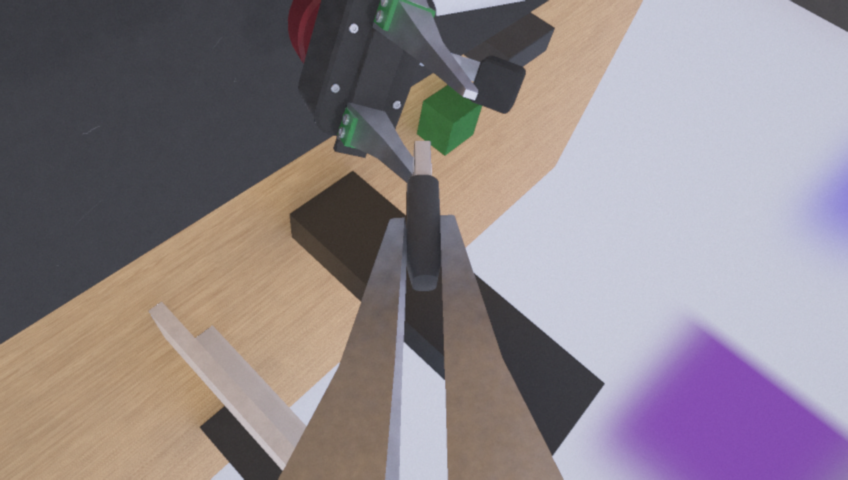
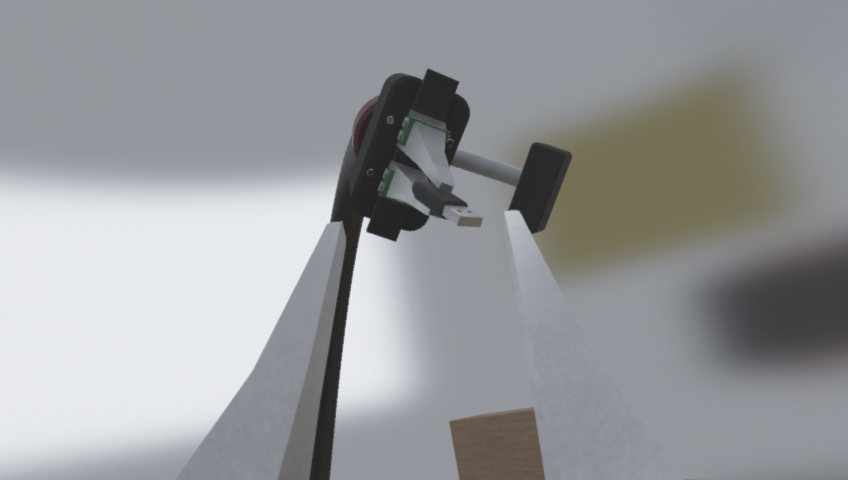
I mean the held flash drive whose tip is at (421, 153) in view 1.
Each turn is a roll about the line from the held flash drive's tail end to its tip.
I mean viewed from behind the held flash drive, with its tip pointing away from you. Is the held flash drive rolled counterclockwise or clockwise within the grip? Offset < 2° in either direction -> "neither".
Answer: Clockwise
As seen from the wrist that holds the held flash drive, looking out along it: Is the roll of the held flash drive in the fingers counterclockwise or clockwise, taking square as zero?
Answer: Clockwise
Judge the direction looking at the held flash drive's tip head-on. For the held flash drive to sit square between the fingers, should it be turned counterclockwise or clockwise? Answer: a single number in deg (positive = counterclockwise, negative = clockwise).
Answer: -8
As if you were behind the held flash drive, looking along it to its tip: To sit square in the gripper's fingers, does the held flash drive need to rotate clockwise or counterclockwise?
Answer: Counterclockwise
